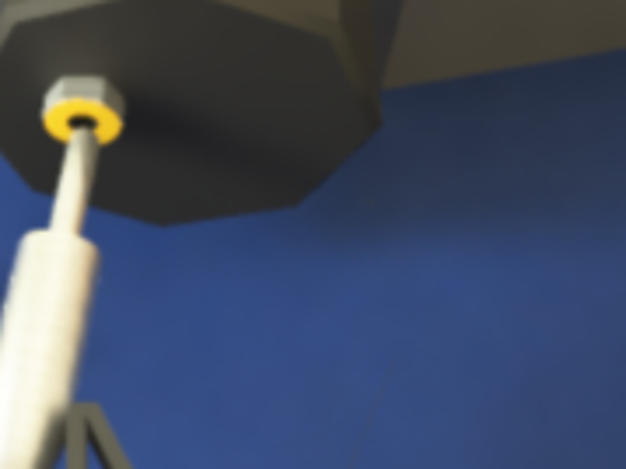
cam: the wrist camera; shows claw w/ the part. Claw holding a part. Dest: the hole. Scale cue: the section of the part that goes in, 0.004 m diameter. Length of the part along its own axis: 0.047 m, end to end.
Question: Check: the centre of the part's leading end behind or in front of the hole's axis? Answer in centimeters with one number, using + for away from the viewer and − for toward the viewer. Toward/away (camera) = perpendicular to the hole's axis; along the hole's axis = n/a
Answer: 0.0
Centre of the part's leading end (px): [86, 134]
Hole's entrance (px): [82, 123]
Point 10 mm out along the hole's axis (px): [75, 186]
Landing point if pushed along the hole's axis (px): [87, 123]
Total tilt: 5°
